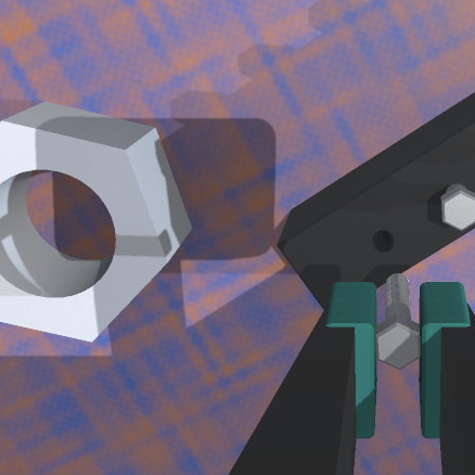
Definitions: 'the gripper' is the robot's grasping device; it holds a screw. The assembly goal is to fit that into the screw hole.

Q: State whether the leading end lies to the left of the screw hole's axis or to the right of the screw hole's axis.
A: Right
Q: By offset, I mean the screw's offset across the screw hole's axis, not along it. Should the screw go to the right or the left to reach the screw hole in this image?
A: The left
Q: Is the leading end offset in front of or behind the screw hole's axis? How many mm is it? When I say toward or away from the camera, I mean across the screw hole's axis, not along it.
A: 3 mm behind
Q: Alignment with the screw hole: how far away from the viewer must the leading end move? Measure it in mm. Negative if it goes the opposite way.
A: -3
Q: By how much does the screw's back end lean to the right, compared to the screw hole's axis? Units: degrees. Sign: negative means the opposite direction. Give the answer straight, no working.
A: 0
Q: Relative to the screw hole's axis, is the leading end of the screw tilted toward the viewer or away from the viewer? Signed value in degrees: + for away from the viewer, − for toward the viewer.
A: 1
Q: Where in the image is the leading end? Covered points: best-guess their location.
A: [397, 284]
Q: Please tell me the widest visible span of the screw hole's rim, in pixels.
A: 23
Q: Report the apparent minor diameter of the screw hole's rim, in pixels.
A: 22
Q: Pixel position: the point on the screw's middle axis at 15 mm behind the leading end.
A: [397, 319]
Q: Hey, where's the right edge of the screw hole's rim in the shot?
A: [394, 241]
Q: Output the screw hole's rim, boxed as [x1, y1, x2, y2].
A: [371, 230, 394, 252]
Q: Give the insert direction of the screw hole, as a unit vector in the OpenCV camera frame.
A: [0.00, -0.25, 0.97]
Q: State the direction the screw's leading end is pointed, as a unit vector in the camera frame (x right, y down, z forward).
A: [0.00, -0.22, 0.97]
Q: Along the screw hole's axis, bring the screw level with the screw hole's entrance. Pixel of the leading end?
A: [397, 255]
